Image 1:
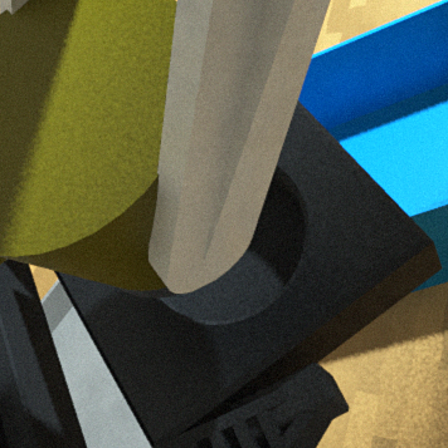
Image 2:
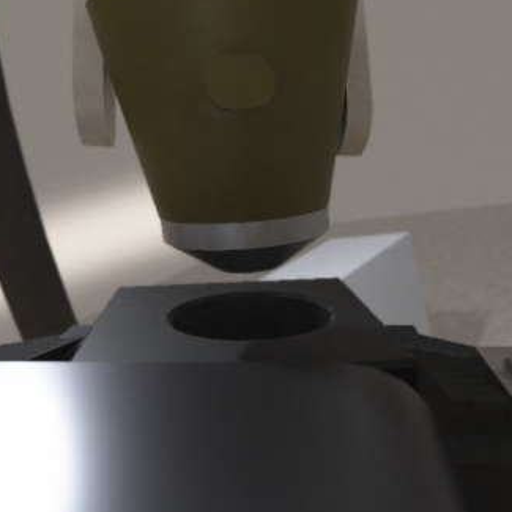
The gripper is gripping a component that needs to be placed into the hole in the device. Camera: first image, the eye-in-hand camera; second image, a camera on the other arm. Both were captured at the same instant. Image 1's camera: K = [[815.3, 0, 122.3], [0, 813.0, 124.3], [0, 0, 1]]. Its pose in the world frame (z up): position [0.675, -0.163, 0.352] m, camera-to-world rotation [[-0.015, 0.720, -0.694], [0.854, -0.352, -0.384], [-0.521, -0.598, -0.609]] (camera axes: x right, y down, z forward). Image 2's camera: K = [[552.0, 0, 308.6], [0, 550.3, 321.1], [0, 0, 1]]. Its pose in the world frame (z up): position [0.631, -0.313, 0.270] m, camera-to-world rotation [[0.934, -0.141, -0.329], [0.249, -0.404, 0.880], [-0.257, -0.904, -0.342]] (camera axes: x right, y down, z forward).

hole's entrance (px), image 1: (217, 233)
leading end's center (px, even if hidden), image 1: (181, 224)
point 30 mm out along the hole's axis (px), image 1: (158, 169)
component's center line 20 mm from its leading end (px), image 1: (131, 178)
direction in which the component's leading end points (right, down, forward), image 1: [0.46, 0.47, 0.75]
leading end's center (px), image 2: (250, 264)
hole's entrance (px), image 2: (252, 312)
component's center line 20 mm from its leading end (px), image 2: (240, 159)
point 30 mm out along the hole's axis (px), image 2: (246, 163)
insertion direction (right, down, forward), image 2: [0.01, 0.95, 0.31]
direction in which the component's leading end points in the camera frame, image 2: [0.06, 0.94, 0.34]
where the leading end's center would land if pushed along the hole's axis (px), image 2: (252, 317)
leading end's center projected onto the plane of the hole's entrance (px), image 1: (201, 244)

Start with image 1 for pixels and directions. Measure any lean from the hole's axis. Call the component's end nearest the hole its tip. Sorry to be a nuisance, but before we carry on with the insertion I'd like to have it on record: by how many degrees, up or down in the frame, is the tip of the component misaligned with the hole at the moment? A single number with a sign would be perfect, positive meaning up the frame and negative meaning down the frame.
-2°

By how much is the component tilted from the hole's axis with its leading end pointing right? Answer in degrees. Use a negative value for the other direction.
3

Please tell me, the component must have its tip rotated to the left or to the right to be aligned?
To the left.

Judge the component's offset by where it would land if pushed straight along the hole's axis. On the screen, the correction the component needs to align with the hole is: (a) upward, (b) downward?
(a) upward
